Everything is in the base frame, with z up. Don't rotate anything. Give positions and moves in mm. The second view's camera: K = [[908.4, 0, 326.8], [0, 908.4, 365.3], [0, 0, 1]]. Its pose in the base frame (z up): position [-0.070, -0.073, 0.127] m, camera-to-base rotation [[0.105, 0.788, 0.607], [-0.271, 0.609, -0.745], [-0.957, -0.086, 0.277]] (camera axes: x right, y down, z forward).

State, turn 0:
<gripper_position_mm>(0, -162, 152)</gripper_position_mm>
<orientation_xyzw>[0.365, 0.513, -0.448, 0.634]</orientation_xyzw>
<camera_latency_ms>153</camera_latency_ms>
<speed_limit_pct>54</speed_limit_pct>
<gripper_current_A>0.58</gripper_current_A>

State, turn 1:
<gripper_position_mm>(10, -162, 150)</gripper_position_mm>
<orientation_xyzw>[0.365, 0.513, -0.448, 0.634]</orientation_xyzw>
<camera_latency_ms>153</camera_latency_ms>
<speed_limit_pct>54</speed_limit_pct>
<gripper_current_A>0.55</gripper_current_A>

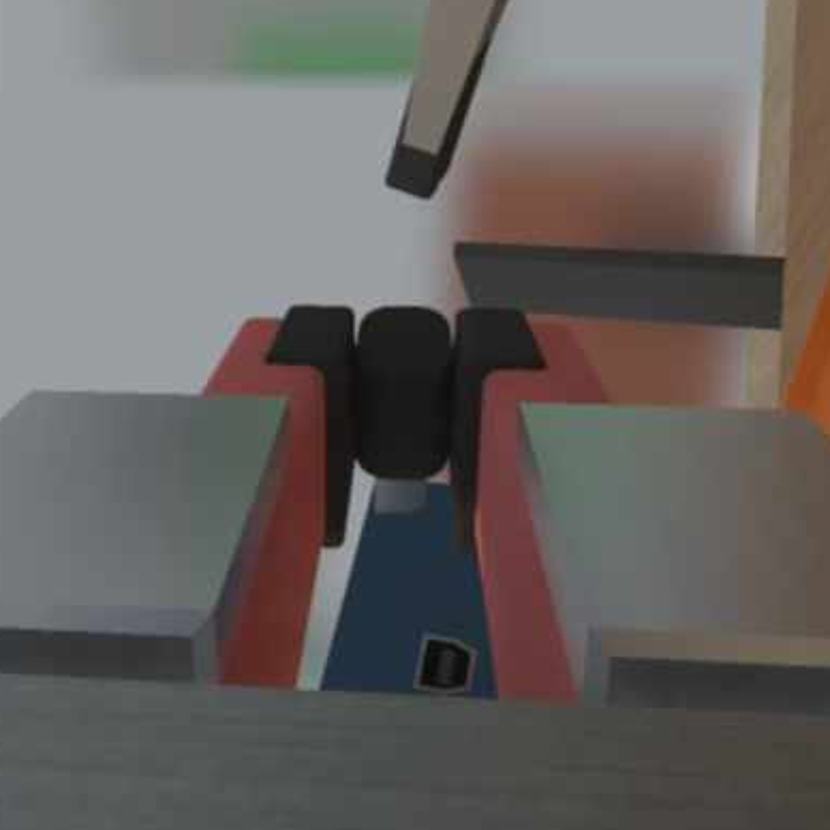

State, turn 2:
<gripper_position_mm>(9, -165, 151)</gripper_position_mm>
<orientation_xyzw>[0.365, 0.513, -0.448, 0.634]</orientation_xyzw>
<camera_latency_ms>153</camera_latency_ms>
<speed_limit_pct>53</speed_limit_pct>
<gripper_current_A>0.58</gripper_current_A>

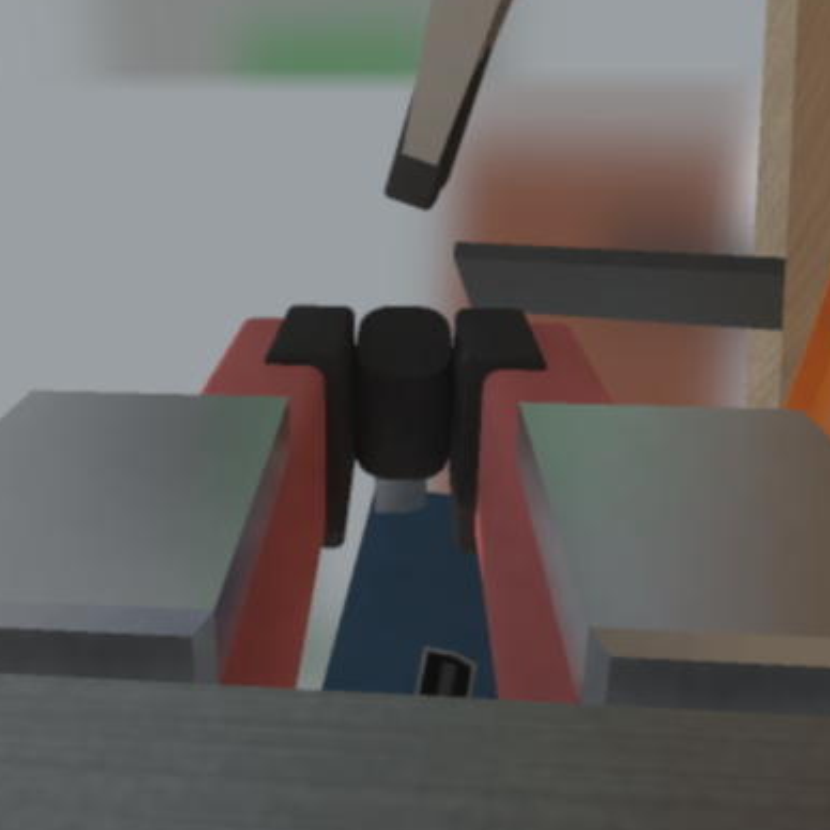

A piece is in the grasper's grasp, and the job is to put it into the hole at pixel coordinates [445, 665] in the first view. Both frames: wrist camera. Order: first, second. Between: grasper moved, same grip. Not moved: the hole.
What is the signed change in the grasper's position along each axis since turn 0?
(9, -3, -1)
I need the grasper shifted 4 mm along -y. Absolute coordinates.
(9, -169, 151)
